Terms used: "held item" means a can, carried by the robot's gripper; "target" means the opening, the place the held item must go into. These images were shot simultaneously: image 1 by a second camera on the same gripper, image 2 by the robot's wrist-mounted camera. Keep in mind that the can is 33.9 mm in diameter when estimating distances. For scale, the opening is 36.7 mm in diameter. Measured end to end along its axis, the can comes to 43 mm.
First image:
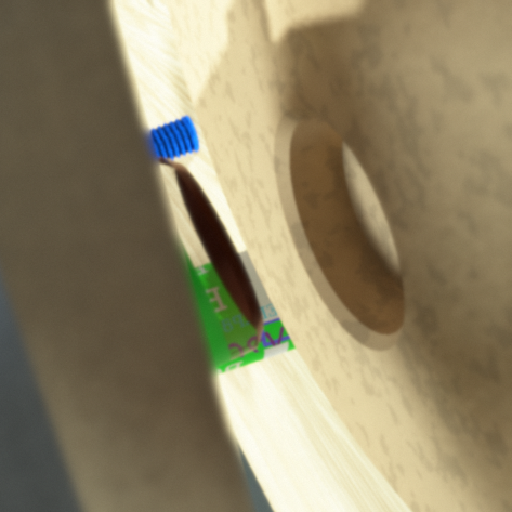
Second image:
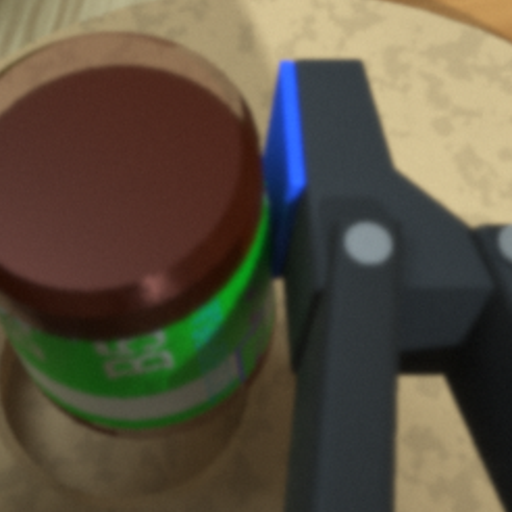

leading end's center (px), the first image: (216, 246)
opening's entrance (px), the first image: (329, 230)
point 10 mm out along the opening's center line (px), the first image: (270, 251)
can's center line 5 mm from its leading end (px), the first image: (188, 260)
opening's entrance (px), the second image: (123, 366)
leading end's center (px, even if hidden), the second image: (148, 318)
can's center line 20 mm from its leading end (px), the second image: (126, 253)
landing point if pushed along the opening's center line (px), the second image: (149, 366)
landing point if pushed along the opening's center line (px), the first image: (324, 209)

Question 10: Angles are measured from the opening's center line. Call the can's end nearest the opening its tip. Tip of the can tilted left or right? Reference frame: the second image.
Right

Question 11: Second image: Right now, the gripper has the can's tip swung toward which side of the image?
Right

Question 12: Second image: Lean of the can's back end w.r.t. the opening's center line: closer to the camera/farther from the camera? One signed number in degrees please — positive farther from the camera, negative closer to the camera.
0

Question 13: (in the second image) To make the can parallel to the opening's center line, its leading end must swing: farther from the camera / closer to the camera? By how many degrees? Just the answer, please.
0°

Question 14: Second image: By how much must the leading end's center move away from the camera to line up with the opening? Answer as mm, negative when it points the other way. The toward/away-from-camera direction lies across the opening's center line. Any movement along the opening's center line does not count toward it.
0.2
